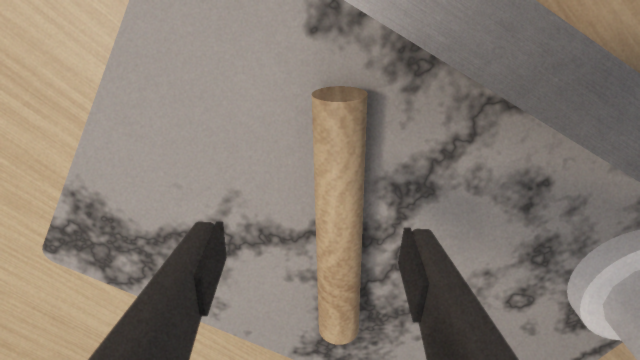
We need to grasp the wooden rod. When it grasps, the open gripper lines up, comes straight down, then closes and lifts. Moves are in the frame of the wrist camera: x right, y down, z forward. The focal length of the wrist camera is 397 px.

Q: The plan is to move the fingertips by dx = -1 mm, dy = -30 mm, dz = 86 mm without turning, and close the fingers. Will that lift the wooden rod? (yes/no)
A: no

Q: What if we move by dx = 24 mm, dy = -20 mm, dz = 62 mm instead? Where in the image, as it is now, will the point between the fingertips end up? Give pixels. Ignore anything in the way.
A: (363, 182)

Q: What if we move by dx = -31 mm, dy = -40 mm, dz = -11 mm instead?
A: (209, 115)
